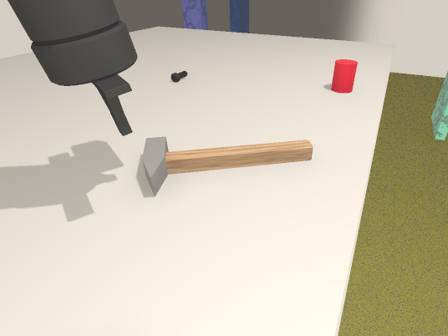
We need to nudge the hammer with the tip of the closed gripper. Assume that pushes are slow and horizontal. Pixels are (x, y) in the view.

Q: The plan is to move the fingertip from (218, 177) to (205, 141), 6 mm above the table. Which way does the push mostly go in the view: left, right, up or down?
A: up

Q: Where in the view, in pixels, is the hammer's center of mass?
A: (165, 160)

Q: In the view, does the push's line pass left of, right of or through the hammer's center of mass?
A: Right of it

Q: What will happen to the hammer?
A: It slides, and turns counterclockwise by about 55° (seen from above).
